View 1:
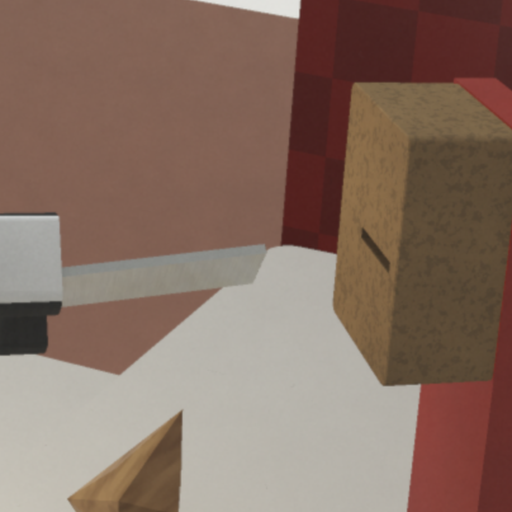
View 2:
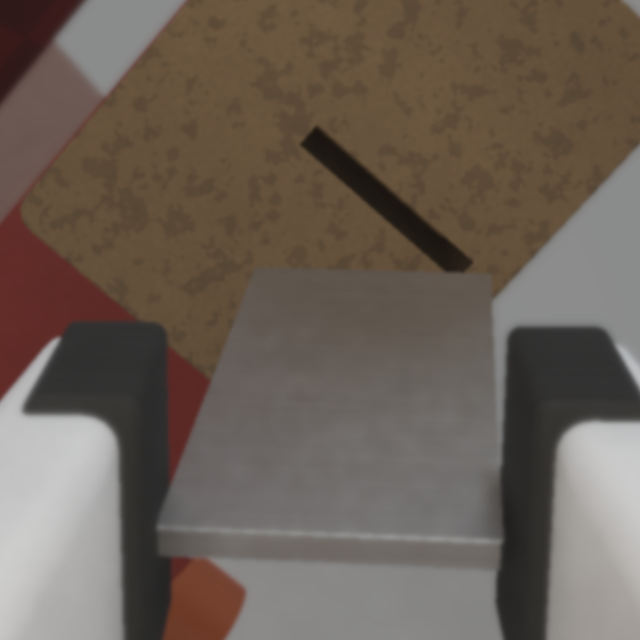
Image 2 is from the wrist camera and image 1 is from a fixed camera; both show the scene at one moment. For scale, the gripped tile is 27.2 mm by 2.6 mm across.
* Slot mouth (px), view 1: (375, 249)
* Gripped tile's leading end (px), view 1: (259, 264)
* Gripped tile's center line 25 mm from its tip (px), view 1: (169, 274)
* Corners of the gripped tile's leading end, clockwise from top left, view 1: (265, 243), (267, 253), (253, 283), (251, 274)
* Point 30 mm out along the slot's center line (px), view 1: (272, 252)
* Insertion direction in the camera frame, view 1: [0.94, 0.00, 0.34]
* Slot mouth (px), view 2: (387, 203)
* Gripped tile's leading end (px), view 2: (372, 280)
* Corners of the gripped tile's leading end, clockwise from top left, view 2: (255, 266), (491, 273), (490, 295), (255, 288)
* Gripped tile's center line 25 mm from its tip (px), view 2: (359, 354)
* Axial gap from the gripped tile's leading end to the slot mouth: 33.5 mm
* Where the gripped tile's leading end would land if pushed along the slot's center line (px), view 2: (366, 222)
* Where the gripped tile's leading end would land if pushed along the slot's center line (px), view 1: (373, 261)
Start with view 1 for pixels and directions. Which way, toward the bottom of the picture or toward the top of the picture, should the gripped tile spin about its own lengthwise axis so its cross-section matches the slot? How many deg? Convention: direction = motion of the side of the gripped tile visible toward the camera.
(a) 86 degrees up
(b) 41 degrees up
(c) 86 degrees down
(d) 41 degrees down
d
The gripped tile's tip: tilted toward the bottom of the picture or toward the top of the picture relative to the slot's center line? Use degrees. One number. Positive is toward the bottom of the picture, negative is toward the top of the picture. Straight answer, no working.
-5
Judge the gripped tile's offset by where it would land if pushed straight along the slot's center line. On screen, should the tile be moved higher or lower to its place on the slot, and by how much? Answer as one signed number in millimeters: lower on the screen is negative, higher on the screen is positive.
+3.3 mm
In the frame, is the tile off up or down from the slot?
down
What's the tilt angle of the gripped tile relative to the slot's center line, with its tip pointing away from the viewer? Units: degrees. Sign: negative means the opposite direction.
-3
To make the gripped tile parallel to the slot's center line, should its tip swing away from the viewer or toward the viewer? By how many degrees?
Away, 3 degrees
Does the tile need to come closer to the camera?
Yes.
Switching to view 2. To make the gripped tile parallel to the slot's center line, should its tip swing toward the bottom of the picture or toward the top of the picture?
Down
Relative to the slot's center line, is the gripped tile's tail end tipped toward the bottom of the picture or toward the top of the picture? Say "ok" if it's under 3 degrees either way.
Down
